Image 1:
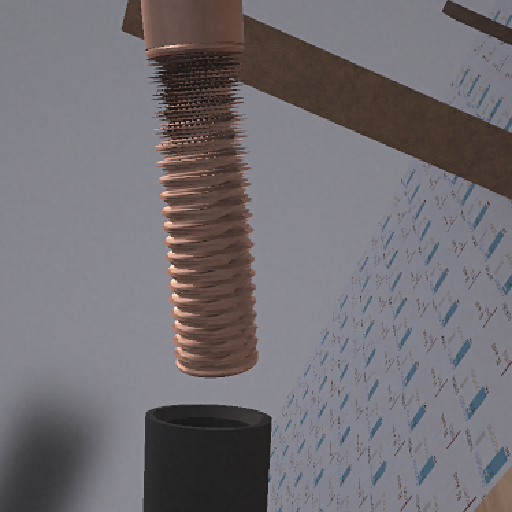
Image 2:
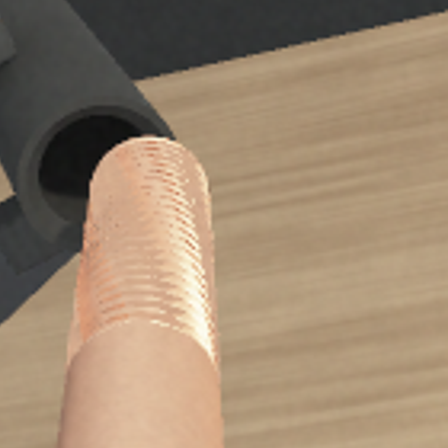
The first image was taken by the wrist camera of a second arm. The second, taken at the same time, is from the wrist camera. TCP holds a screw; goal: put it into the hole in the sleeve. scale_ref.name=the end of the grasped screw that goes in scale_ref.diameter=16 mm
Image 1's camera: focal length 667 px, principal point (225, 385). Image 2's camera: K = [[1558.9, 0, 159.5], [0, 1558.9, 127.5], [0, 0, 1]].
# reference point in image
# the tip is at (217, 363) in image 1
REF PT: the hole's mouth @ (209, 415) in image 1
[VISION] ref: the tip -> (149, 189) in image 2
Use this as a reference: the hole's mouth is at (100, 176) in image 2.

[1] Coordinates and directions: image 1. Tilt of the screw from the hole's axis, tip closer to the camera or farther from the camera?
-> farther
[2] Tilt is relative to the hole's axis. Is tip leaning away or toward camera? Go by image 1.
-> away
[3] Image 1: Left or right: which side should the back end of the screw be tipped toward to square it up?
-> Right
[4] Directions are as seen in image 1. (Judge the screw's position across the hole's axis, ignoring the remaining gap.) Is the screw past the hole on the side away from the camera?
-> Yes
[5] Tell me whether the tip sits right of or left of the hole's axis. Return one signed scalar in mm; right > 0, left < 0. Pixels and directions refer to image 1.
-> 1.1
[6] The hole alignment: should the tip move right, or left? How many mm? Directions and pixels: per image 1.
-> left, 1.1 mm
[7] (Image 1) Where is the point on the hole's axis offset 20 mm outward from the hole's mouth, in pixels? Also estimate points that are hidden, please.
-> (213, 305)
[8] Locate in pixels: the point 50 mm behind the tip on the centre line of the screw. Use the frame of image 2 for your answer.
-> (142, 377)
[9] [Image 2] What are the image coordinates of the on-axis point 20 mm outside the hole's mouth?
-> (135, 232)
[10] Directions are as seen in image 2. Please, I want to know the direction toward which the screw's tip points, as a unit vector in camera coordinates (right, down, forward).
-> [0.01, -0.34, 0.94]
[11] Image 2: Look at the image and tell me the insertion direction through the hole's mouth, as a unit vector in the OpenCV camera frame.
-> [-0.26, -0.32, 0.91]
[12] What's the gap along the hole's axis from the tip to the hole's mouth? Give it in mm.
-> 9.1 mm
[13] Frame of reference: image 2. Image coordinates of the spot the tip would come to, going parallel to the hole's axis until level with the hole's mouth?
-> (133, 166)
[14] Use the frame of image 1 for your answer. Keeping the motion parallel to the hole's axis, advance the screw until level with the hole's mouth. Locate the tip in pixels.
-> (215, 411)
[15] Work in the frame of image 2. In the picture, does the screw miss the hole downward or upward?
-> It misses upward in the picture.
